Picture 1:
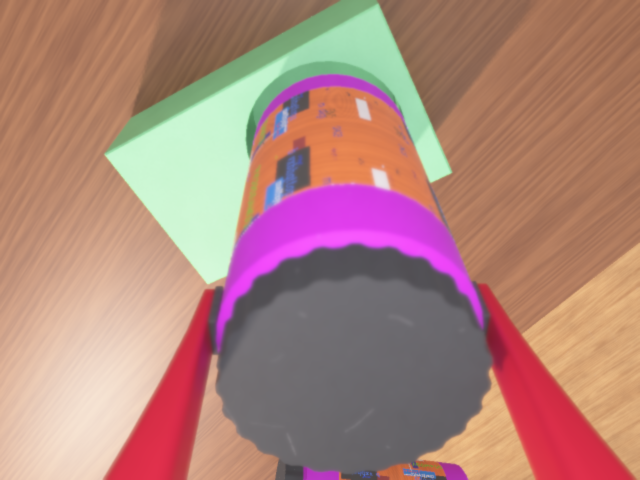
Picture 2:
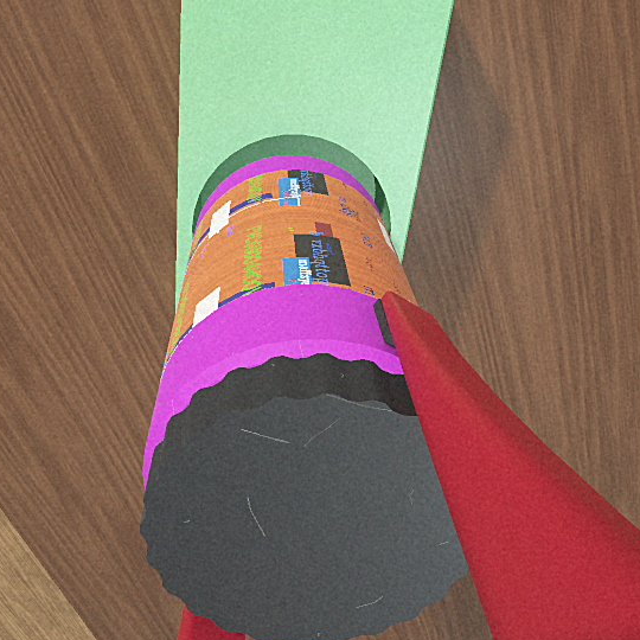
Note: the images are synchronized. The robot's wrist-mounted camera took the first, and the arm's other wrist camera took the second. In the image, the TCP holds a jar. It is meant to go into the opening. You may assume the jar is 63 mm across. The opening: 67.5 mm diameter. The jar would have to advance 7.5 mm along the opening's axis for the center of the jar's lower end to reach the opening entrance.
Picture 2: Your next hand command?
It's lined up and straight, so guide it straight in.

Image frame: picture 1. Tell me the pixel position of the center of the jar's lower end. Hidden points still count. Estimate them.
[331, 149]

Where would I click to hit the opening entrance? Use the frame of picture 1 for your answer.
[326, 142]

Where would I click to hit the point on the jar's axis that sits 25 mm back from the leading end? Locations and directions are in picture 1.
[333, 176]

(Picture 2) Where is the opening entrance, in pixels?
[291, 235]

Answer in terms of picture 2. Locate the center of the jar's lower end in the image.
[289, 248]

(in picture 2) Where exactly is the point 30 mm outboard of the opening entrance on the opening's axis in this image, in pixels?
[294, 272]

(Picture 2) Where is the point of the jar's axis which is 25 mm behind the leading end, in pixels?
[291, 280]

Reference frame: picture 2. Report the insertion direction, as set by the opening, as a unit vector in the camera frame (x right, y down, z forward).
[-0.01, -0.52, 0.85]

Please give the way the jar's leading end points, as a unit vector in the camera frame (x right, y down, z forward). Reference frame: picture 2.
[-0.01, -0.52, 0.85]

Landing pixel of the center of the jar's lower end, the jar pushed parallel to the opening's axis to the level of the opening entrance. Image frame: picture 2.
[288, 239]

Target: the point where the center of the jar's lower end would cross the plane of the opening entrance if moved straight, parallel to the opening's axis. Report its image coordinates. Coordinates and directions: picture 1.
[330, 142]
